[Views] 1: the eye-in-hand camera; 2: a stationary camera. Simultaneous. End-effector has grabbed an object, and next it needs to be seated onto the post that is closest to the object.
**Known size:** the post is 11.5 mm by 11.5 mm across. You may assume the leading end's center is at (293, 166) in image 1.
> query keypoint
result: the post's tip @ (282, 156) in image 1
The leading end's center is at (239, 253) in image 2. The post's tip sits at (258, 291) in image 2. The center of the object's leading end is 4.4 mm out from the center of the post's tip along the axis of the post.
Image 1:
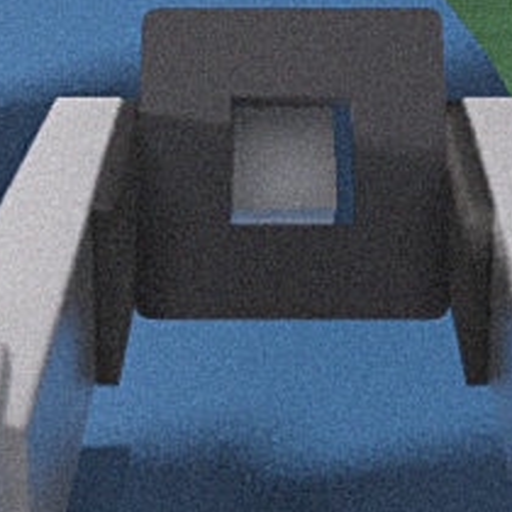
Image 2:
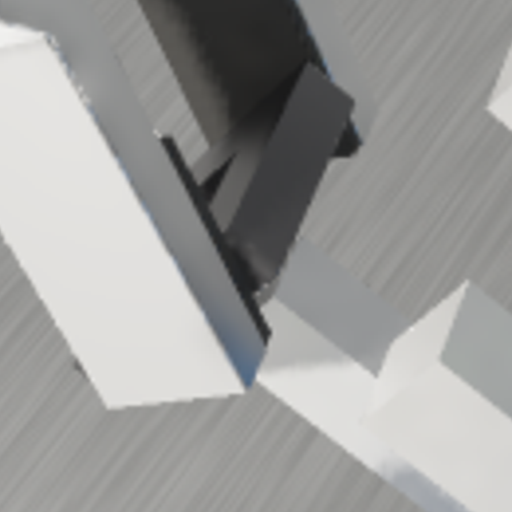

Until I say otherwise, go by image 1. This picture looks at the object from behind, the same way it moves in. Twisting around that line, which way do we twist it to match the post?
Counterclockwise.
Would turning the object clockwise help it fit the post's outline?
No.
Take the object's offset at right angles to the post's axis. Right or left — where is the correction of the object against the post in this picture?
Left
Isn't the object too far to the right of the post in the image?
Yes
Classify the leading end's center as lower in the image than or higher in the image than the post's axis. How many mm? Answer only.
1.6 mm lower
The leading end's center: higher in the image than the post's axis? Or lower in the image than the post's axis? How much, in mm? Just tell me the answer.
1.6 mm lower
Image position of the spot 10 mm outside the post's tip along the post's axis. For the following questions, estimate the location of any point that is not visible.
(281, 144)
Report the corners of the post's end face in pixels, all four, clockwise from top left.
(228, 106), (332, 102), (336, 207), (231, 211)
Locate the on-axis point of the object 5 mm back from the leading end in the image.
(292, 161)
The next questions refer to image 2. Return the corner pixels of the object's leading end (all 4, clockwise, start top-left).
(205, 234), (360, 96), (279, 276), (119, 410)
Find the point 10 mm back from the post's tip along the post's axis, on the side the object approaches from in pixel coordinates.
(190, 237)
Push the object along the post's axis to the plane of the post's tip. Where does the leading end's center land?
(269, 277)
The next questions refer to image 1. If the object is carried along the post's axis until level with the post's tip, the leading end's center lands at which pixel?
(293, 171)
